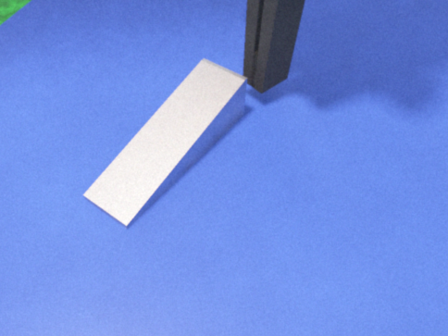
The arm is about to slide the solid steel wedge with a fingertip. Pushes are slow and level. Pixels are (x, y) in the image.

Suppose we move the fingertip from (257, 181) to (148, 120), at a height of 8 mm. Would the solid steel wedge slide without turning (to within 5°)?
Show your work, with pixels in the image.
In the image, it goes mostly left.
The center of mass is at (184, 128).
The push's line passes below the center of mass.
Pushing left, below the center of mass, turns it clockwise.
Answer: No
